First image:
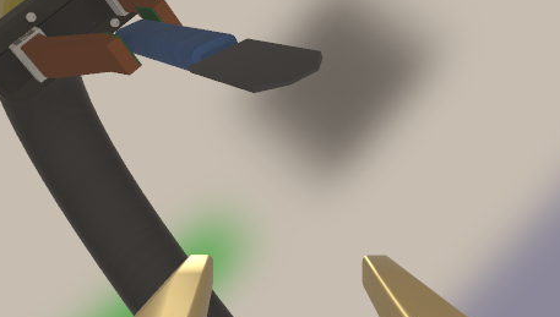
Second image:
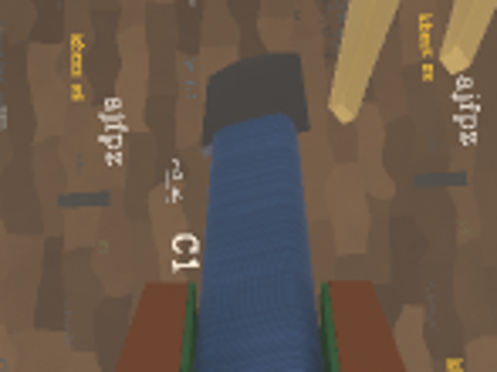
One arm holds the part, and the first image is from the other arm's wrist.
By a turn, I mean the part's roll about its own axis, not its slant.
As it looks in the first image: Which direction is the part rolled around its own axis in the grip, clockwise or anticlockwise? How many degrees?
Clockwise, 14 deg
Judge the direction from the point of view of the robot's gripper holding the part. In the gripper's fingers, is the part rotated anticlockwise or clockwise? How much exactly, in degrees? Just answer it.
Anticlockwise, 14 deg
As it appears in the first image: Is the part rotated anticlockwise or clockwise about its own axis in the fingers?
Clockwise
